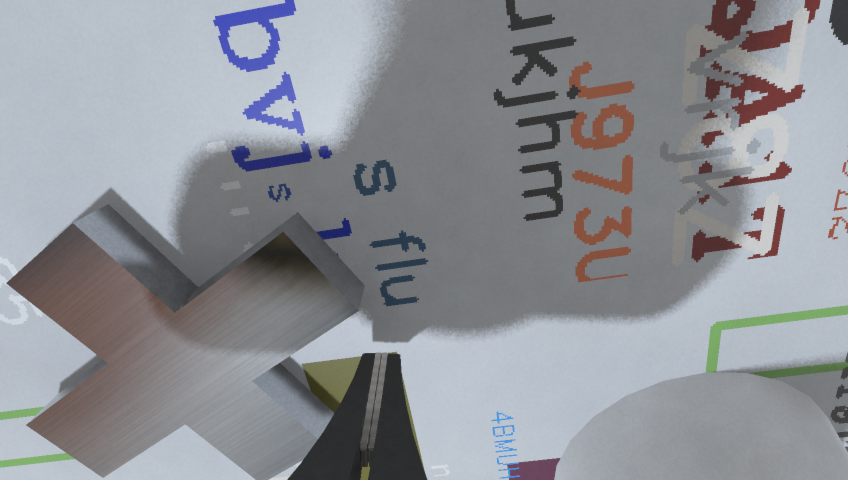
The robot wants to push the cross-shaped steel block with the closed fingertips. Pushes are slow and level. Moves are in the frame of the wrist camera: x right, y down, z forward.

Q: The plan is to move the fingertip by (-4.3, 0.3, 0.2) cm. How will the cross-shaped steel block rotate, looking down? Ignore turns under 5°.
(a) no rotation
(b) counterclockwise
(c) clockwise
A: a

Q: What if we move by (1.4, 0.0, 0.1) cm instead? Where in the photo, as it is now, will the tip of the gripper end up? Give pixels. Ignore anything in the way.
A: (436, 358)
